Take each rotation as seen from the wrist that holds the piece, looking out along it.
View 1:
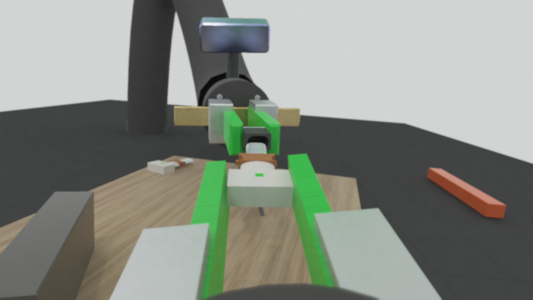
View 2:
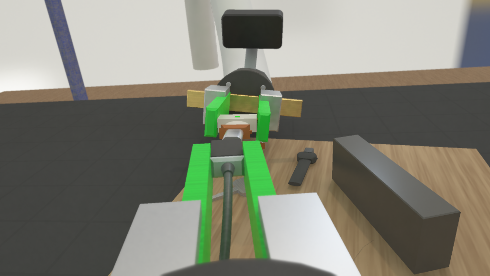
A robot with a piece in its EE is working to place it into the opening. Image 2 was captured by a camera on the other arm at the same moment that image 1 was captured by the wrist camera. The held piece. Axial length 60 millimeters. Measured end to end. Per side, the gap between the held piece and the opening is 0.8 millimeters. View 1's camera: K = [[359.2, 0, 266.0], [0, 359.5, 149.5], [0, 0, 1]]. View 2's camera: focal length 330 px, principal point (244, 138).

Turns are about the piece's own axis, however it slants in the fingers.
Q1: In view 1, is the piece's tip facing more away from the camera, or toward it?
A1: Away
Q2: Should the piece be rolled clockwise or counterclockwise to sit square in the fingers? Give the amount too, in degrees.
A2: Counterclockwise, 6°
